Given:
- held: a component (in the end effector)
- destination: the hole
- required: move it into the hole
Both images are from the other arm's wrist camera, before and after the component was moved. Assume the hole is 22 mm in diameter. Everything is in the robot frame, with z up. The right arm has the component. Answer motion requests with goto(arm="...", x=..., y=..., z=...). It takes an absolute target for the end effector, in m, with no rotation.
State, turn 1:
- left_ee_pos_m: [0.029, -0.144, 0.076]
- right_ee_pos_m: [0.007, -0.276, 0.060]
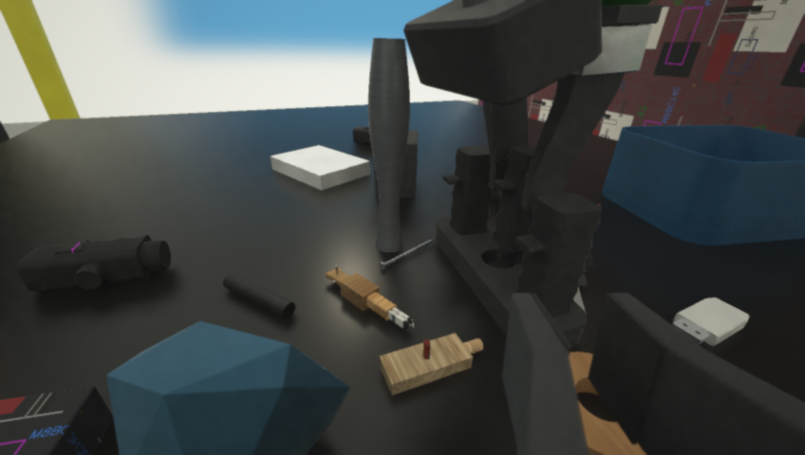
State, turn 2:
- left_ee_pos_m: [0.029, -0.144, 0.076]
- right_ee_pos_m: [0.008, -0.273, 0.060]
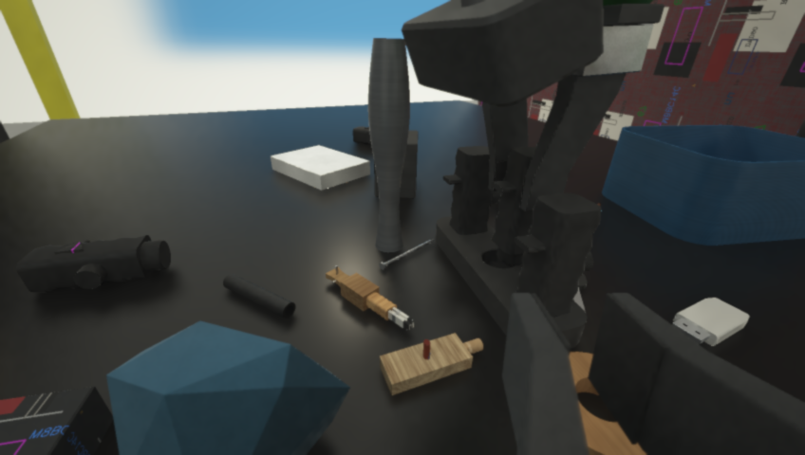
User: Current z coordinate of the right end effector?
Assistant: 0.060 m
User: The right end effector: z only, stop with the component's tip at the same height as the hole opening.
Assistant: goto(arm="right", x=0.008, y=-0.273, z=0.058)
